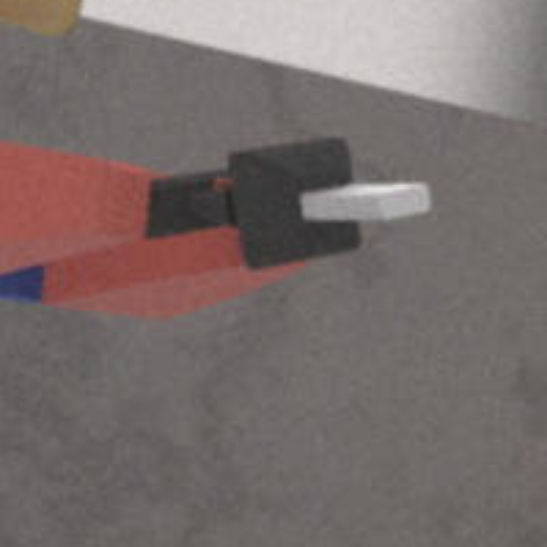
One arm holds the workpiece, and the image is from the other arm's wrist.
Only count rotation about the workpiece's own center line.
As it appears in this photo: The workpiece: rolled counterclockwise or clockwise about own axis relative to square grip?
counterclockwise
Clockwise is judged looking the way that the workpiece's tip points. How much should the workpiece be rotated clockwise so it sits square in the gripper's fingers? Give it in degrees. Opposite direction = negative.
-17
